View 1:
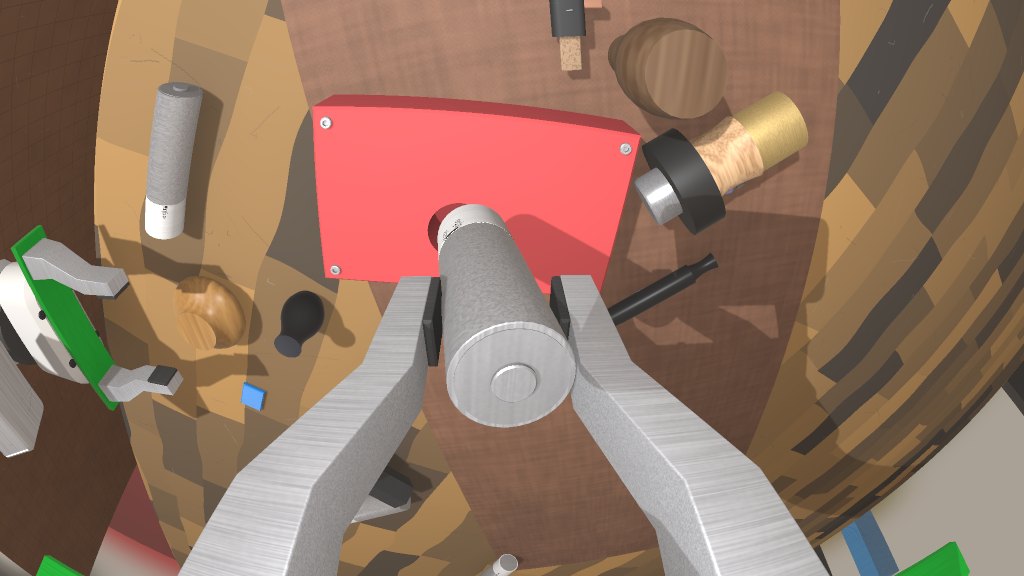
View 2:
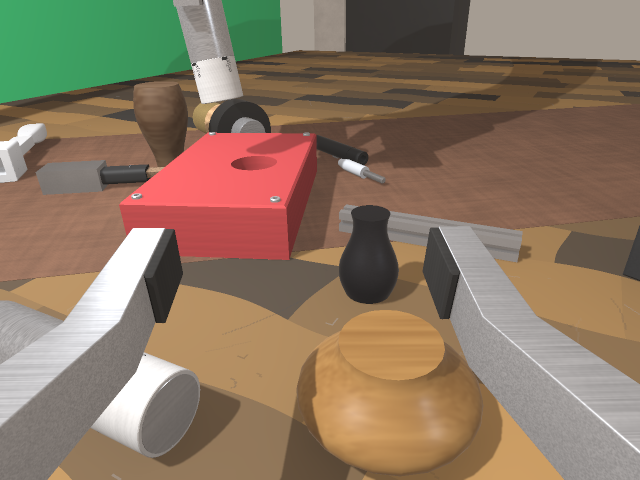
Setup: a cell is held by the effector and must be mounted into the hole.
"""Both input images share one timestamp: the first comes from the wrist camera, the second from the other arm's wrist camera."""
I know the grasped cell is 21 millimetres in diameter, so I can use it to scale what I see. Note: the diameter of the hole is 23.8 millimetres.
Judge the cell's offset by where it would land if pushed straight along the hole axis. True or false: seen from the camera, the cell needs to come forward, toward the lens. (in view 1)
False
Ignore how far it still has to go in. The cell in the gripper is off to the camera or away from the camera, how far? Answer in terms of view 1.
To the camera, 14.3 mm.
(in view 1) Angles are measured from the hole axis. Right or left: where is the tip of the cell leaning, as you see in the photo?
left
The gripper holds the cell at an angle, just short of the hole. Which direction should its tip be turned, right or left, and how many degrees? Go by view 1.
Right, 6 degrees
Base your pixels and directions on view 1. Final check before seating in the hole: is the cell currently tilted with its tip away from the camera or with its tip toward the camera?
It is tilted with its tip 10° away from the camera.
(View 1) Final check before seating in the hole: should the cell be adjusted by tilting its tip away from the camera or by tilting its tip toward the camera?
It should be adjusted by tilting its tip 10° toward the camera.
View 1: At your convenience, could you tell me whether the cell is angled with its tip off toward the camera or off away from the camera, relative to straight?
Away
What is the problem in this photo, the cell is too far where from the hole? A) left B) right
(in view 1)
B
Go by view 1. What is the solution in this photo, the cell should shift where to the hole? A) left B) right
A
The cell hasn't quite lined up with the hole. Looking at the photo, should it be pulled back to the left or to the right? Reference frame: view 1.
It should be pulled back to the left.
